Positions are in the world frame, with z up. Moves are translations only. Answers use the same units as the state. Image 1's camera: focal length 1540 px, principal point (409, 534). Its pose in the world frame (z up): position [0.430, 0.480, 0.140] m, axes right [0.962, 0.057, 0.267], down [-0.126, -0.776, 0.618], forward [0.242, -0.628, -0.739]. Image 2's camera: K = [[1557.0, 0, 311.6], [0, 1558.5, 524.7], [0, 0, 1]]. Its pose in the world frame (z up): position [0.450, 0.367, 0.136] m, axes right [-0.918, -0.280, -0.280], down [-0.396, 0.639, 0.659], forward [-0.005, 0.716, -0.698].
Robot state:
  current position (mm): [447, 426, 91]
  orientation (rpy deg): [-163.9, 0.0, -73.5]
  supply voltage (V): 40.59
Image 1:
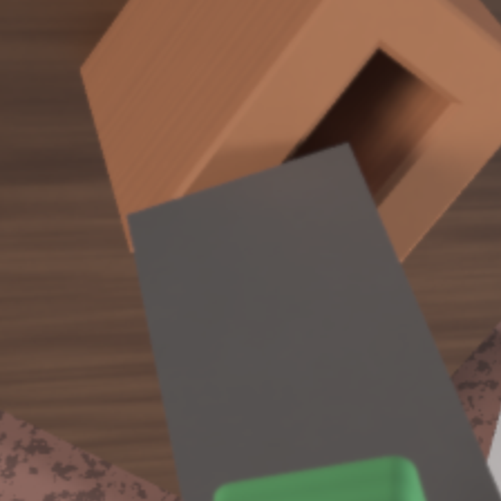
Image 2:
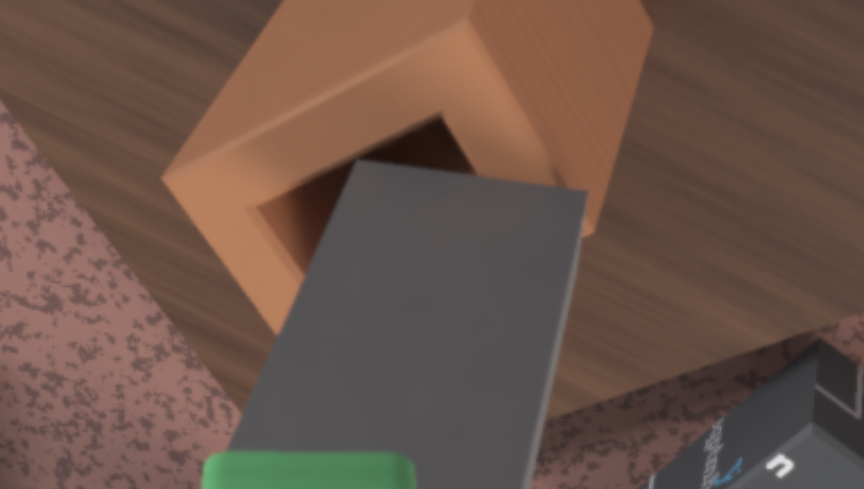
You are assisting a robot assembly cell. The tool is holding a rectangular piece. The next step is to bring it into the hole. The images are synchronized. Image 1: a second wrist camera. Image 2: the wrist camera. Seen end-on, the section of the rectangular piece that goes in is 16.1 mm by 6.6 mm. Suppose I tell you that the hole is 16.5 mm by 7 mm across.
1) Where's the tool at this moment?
[447, 426, 91]
